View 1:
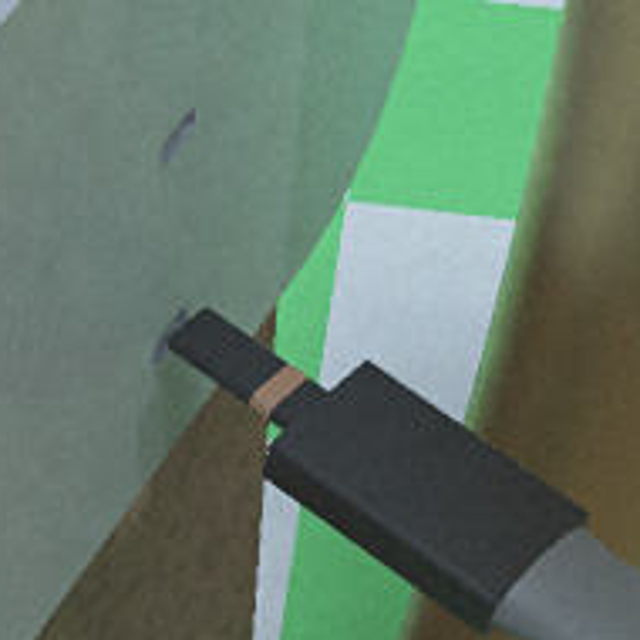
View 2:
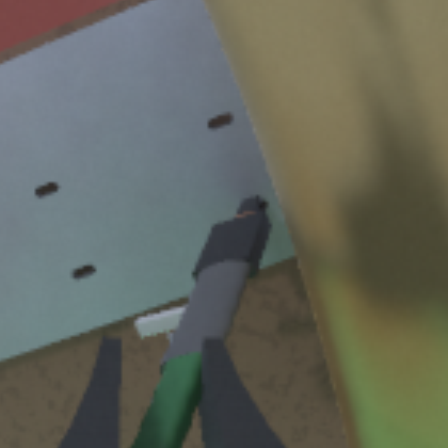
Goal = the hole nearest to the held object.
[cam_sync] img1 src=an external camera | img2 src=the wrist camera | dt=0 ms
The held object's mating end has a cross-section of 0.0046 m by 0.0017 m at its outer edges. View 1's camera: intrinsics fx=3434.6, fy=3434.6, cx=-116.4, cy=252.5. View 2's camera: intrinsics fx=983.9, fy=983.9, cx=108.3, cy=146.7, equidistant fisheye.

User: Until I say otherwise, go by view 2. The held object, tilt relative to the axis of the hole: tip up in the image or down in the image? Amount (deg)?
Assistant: 11 degrees up

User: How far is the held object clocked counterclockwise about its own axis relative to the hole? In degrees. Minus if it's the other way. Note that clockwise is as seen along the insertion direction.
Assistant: 0

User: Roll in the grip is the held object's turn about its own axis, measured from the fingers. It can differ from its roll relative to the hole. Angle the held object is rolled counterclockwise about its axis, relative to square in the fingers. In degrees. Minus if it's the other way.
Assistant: 26

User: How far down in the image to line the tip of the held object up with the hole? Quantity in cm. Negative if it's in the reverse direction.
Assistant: 0.17

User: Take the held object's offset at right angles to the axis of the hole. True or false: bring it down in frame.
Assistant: True

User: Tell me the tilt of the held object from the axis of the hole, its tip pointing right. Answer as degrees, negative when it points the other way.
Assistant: 9

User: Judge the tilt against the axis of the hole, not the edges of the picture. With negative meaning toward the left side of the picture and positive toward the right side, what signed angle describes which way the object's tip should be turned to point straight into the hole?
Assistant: -9°
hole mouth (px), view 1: (169, 338)
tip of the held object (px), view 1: (187, 327)
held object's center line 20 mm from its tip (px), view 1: (418, 490)
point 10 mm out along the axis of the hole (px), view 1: (300, 388)
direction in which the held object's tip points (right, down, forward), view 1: [-0.73, -0.53, 0.43]
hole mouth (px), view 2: (255, 207)
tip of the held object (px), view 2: (251, 201)
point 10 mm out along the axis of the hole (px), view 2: (256, 221)
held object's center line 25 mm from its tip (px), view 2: (229, 261)
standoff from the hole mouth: 0.14 cm
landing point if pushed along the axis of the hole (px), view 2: (251, 199)
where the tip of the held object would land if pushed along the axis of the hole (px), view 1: (169, 320)
